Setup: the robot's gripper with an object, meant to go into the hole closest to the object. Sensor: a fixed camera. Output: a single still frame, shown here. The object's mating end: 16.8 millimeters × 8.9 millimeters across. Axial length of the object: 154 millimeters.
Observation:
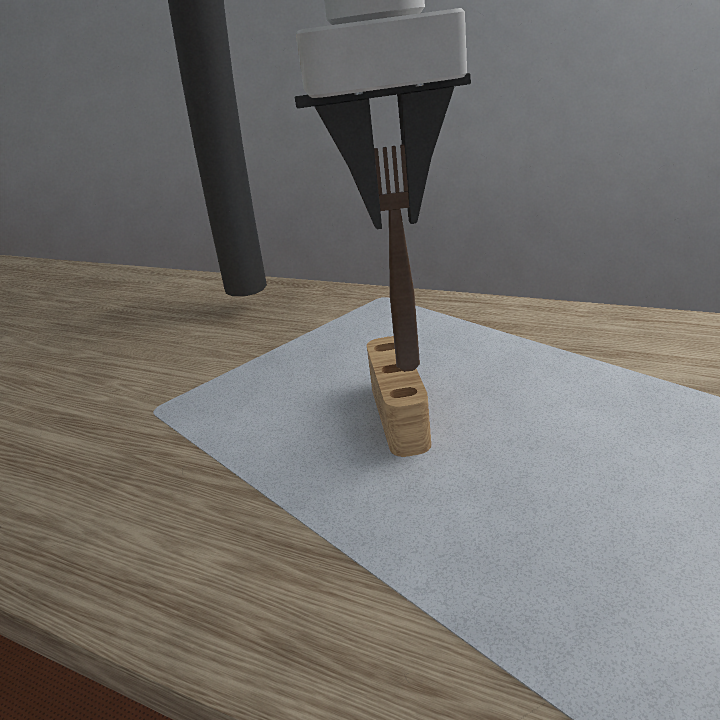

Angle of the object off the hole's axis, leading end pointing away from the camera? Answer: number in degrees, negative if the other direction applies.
0

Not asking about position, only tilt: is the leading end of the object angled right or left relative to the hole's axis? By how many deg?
0°

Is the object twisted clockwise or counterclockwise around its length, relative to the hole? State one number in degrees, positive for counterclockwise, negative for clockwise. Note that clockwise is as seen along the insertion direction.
-3

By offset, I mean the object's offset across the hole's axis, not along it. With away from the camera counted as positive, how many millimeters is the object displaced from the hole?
-3.4 mm

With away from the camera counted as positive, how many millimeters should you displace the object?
3.4 mm
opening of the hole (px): (403, 392)
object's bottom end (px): (408, 369)
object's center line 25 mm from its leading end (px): (405, 338)
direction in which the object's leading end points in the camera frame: [0.11, 0.87, 0.47]
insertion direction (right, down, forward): [0.12, 0.87, 0.47]
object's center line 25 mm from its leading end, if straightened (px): (405, 338)
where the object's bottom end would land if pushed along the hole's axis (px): (410, 394)
